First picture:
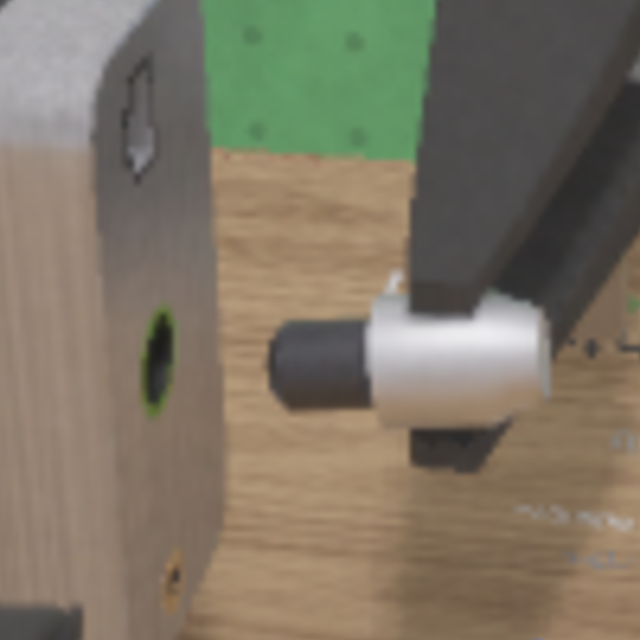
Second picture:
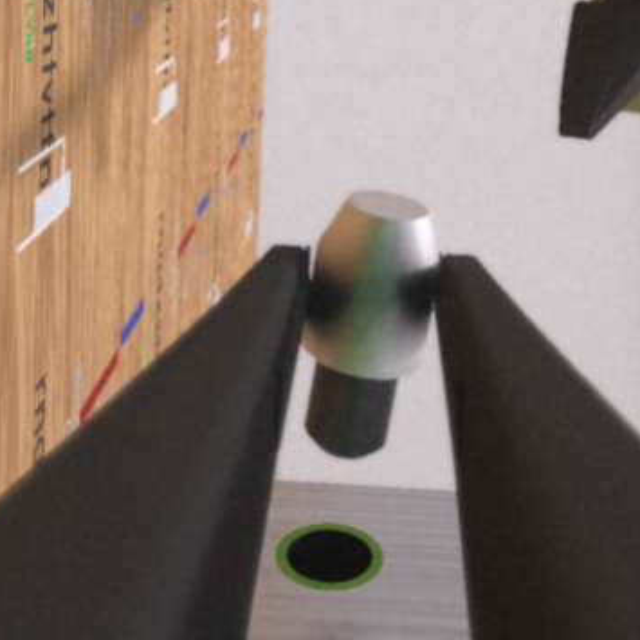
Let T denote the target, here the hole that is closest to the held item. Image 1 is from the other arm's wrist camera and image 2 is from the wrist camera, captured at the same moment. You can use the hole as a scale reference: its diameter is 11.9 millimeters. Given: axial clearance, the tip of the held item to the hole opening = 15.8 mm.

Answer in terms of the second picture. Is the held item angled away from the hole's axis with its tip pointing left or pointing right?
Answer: left
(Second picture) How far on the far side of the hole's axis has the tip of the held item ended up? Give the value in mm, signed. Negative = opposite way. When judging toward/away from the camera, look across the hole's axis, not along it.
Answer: 0.7
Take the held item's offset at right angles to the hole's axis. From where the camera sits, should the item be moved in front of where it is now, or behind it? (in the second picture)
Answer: in front
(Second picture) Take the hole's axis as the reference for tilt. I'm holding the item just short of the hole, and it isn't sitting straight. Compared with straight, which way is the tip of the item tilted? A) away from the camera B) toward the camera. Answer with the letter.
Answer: A
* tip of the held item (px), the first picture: (275,367)
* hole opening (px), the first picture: (158,360)
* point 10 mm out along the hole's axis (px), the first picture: (233,368)
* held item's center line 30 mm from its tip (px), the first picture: (510,356)
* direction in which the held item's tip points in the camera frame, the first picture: [-0.97, 0.08, 0.23]
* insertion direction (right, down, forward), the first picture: [-0.97, -0.06, 0.23]
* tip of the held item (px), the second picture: (343,442)
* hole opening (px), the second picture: (329,555)
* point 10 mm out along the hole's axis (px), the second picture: (332,485)
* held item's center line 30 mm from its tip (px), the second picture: (382,234)
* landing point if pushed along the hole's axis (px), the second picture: (338,552)
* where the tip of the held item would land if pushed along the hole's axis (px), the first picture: (156,356)
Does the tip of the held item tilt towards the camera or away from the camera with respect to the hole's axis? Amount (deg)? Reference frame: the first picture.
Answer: away, 1 deg
